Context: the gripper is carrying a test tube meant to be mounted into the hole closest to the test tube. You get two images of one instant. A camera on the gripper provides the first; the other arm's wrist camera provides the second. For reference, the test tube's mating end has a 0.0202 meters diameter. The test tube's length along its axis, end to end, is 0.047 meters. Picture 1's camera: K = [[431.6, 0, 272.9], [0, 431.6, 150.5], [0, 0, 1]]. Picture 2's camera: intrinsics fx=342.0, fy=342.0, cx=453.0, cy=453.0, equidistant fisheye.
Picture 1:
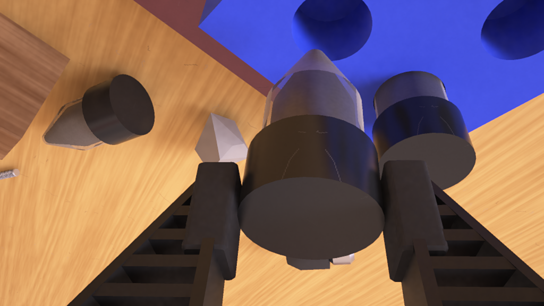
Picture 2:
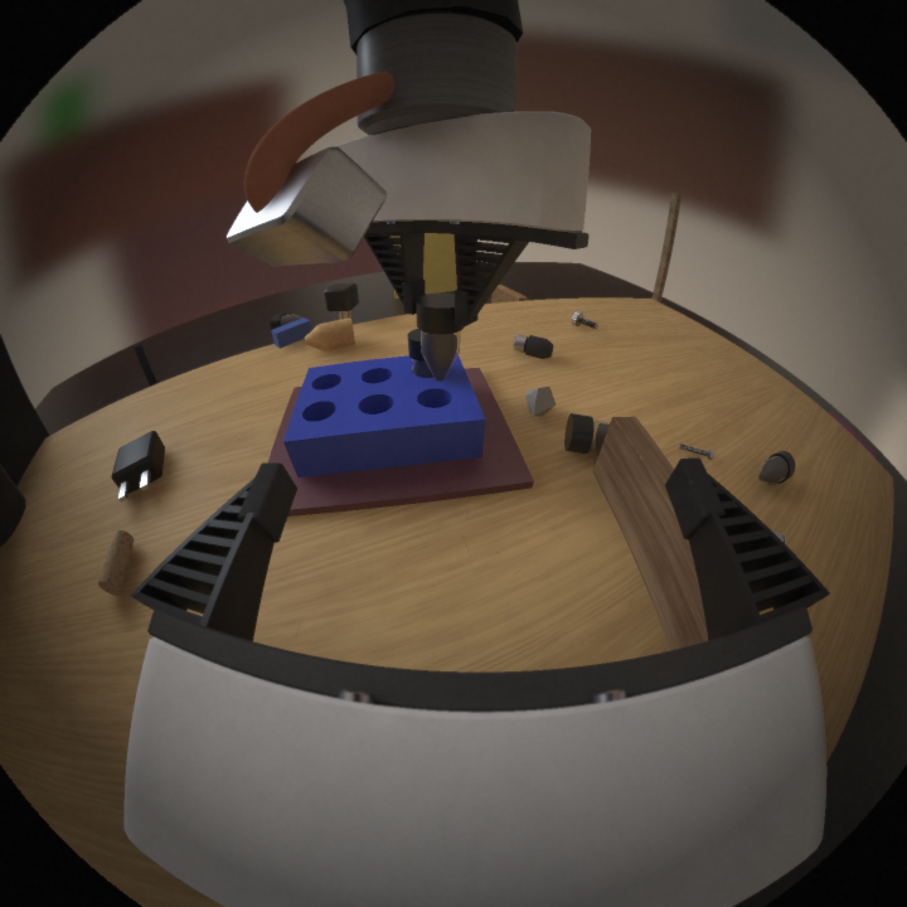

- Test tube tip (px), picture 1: x=314, y=57
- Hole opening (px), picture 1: x=331, y=27
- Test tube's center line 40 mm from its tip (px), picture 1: x=310, y=191
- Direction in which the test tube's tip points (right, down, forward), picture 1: [0.08, -0.73, 0.67]
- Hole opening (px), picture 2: x=434, y=397
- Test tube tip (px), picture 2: x=440, y=380
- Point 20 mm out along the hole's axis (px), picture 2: x=433, y=367
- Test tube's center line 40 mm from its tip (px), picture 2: x=440, y=312
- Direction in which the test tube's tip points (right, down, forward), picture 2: [-0.03, 0.72, 0.69]
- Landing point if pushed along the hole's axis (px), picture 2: x=440, y=400
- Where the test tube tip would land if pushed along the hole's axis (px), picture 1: x=313, y=26

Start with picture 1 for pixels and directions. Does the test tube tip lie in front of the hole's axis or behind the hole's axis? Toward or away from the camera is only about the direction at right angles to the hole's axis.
In front

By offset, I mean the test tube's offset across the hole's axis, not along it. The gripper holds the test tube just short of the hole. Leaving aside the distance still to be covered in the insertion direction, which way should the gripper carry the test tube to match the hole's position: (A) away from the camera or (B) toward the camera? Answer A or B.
A

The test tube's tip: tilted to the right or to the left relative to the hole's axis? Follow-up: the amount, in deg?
Right, 2 degrees
